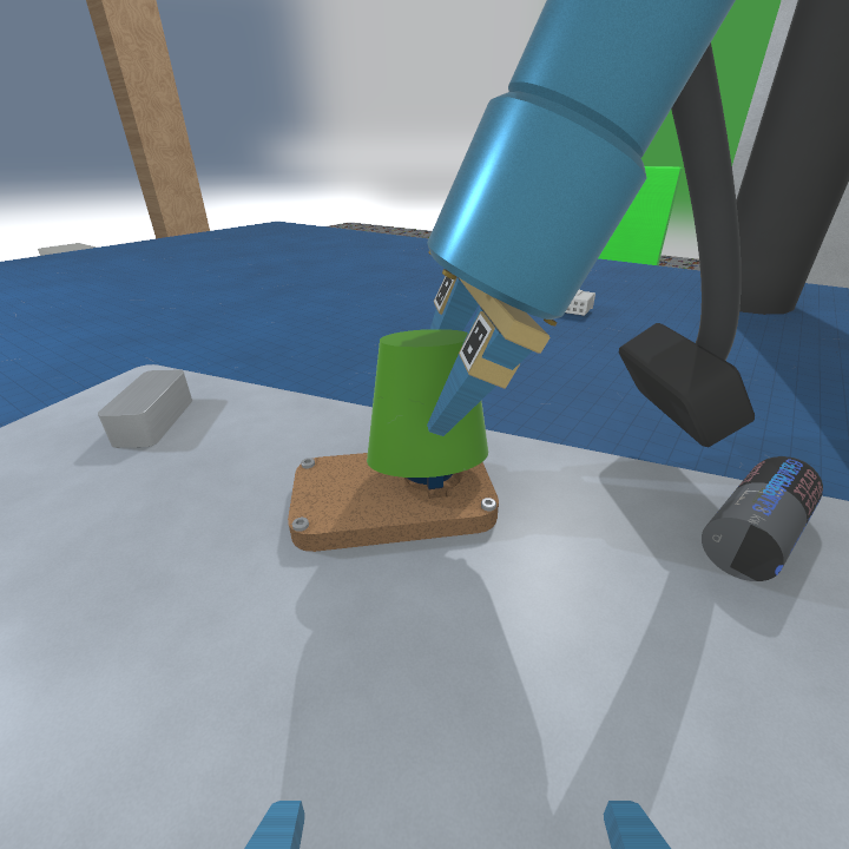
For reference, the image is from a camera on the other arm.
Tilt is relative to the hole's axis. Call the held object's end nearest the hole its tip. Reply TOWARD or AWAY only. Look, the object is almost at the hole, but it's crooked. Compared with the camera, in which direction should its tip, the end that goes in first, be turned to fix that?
AWAY

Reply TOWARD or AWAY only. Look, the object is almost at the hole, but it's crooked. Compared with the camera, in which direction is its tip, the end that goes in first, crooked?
TOWARD

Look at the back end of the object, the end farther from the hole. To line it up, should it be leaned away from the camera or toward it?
Toward it

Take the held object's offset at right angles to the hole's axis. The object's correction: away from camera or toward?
Away from the camera.

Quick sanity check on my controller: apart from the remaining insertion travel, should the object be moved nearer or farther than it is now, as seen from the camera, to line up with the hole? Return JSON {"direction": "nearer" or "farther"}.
{"direction": "farther"}

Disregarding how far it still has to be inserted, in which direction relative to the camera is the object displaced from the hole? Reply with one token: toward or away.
toward

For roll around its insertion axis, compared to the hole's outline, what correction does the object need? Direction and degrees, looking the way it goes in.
Clockwise 2.8°

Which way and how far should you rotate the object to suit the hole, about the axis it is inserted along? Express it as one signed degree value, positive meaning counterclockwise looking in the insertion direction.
-2.8°

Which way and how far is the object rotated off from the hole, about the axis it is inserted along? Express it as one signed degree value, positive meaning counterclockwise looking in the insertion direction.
+2.8°

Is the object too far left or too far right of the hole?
left

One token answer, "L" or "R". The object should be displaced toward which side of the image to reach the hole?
R

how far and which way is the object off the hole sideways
2.2 mm left
